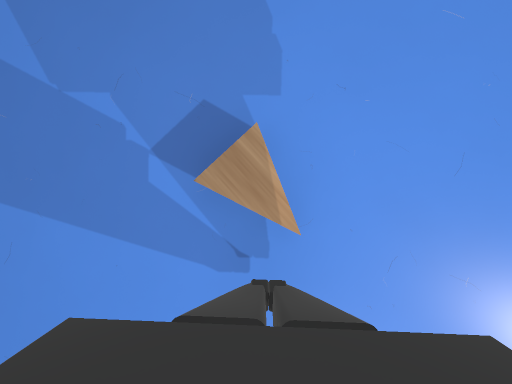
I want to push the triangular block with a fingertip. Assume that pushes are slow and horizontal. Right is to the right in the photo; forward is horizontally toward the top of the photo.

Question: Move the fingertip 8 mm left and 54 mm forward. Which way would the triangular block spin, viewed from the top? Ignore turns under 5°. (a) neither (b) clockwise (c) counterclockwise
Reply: c

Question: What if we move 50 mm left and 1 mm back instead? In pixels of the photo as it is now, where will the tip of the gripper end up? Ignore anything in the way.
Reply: [177, 290]

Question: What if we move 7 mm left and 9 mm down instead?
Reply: [256, 282]
